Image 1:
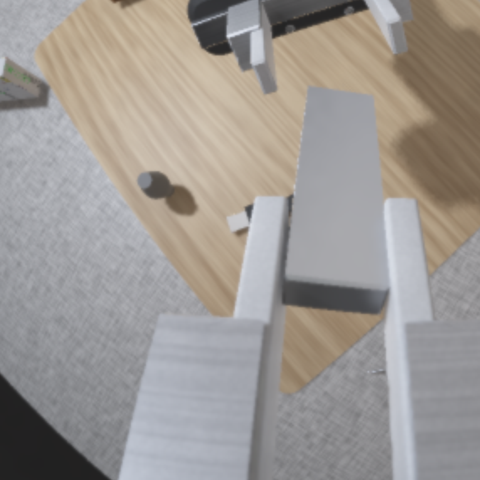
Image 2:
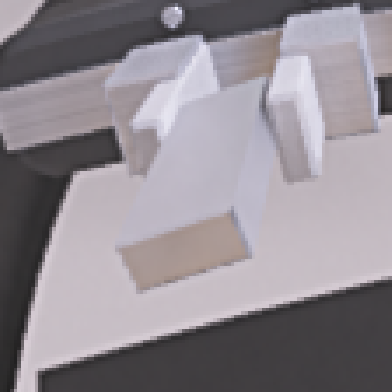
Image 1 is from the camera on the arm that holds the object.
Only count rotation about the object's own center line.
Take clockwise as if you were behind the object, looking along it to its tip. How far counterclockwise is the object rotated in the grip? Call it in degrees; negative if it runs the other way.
-8
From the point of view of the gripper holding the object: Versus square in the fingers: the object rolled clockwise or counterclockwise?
Clockwise
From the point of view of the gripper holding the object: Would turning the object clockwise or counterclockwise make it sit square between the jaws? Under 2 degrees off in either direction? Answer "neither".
Counterclockwise
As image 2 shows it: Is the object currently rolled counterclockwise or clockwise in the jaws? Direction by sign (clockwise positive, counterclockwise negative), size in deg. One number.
-8
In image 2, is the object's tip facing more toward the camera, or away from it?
Toward
